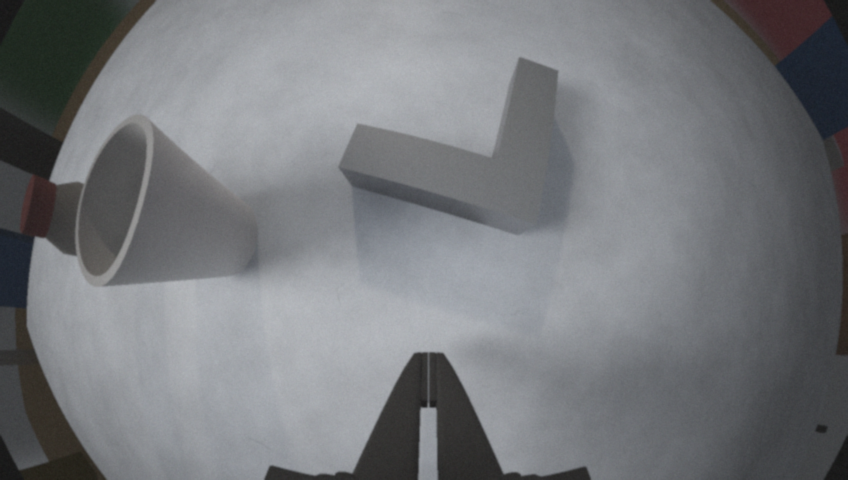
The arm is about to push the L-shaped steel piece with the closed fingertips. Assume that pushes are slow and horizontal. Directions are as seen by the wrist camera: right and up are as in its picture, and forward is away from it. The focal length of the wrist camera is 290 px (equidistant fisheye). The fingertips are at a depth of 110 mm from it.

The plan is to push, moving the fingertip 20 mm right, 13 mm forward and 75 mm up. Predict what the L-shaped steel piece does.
It slides along with almost no turn.
